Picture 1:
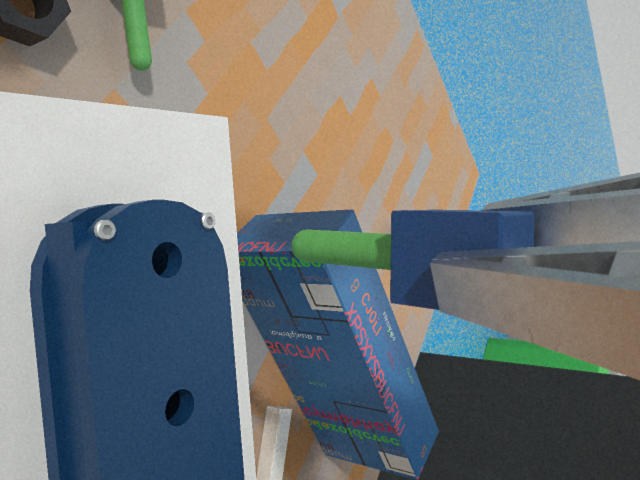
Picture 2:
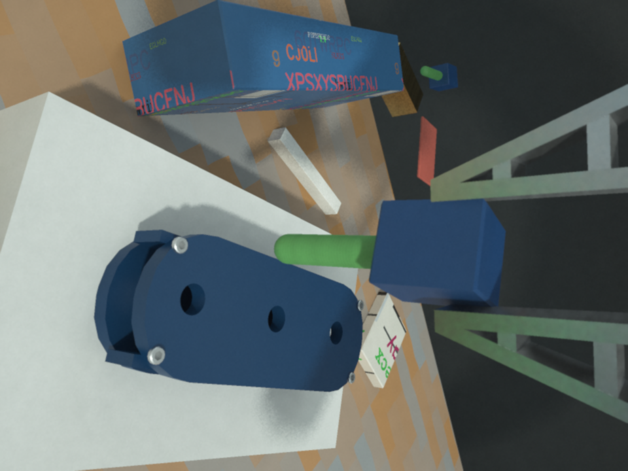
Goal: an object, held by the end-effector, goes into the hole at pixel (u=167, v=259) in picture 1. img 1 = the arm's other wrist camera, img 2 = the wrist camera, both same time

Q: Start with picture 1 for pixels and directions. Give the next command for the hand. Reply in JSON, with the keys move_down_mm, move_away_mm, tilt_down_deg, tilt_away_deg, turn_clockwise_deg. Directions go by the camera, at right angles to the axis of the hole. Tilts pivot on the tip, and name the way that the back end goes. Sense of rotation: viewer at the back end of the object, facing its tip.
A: {"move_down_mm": 3.1, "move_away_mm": -12.0, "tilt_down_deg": -4, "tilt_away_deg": 1, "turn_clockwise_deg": 0}
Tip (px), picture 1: (295, 244)
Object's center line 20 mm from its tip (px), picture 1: (377, 250)
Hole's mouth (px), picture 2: (193, 299)
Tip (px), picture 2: (277, 248)
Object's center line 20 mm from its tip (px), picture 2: (357, 251)
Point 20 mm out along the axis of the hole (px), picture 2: (252, 303)
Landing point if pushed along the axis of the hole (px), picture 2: (197, 249)
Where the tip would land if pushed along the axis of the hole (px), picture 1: (209, 245)
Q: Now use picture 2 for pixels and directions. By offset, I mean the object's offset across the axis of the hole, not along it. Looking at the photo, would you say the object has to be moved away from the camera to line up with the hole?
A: No
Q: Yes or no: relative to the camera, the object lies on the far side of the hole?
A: Yes
